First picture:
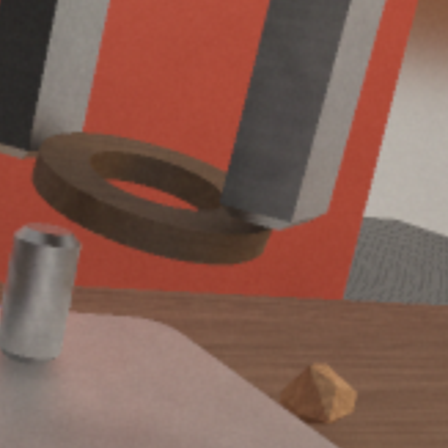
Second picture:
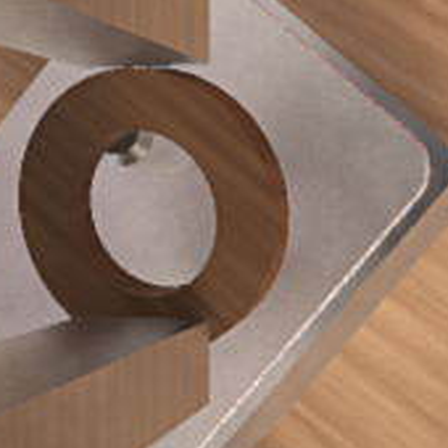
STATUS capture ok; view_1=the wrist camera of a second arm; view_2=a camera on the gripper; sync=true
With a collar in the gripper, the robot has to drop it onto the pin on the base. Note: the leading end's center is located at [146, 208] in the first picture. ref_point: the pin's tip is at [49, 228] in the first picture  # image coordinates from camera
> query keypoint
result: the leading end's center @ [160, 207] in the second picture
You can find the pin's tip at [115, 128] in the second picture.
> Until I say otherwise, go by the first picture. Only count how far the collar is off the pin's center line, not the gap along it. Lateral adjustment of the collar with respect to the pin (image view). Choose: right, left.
Left
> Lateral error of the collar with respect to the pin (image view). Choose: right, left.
Right
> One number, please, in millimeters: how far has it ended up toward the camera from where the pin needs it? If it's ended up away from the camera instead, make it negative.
-3.7 mm
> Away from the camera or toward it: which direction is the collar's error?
Away from the camera.
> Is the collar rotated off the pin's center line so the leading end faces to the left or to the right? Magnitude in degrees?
7.0° left
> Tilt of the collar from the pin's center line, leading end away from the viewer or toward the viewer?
Away
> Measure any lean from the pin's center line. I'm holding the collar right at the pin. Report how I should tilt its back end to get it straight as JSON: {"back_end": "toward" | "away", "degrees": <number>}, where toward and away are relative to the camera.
{"back_end": "away", "degrees": 10.1}
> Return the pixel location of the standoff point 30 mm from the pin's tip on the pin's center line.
[85, 28]
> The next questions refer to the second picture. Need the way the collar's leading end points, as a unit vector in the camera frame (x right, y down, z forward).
[0.31, -0.15, 0.94]
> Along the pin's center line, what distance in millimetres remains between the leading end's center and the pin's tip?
5.0 mm
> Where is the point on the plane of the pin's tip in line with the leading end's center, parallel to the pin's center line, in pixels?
[176, 207]
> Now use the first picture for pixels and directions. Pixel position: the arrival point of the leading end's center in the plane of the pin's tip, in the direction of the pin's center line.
[140, 240]
